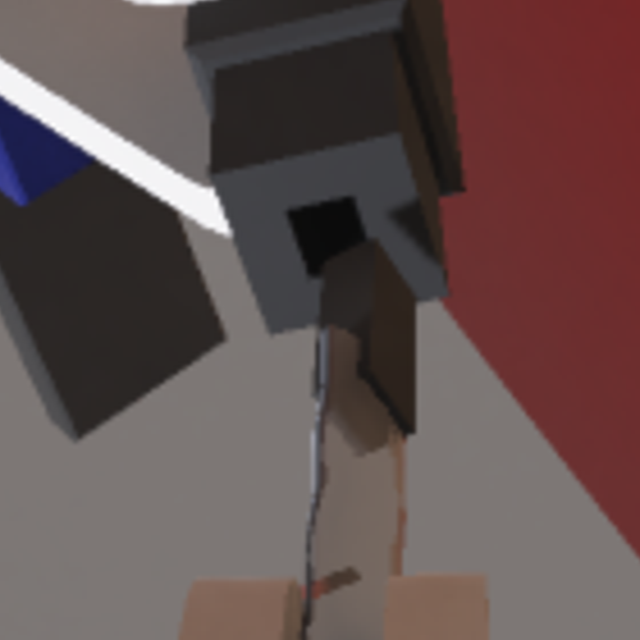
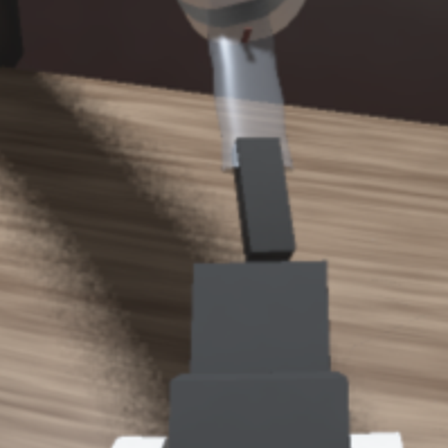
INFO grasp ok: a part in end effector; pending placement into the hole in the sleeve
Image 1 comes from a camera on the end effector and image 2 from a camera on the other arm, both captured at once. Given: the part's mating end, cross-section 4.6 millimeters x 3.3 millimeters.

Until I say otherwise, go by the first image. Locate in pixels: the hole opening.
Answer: [331, 238]
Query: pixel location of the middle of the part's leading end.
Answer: [370, 277]
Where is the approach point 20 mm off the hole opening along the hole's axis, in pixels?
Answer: [340, 483]
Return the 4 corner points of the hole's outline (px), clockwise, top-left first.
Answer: [287, 211], [352, 196], [375, 264], [311, 278]
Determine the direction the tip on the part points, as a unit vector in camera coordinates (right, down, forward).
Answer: [-0.02, -0.35, 0.94]
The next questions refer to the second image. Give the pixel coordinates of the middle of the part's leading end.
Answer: [270, 257]
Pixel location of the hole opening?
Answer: [264, 284]
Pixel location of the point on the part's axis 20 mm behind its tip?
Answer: [247, 88]
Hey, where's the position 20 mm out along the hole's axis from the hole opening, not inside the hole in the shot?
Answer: [264, 108]
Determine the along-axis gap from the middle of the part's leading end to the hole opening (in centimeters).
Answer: 0.37 cm
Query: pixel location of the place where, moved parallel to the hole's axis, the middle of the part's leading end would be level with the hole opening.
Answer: [270, 292]
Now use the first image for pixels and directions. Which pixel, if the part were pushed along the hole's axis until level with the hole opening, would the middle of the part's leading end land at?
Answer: [368, 237]
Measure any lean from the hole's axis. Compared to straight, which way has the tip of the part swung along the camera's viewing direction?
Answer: Away from the camera
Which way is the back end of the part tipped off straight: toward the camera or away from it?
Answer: The back end is tipped toward the camera.
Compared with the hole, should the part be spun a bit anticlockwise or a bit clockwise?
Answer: clockwise
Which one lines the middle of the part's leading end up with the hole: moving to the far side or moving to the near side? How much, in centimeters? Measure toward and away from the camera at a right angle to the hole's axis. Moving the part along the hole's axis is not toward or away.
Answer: 0.00 cm
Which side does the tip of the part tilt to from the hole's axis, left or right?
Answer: right
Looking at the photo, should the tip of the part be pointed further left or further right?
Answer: It should be pointed further left.
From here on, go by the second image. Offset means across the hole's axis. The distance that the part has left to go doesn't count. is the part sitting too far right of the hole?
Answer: yes
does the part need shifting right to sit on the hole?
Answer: no
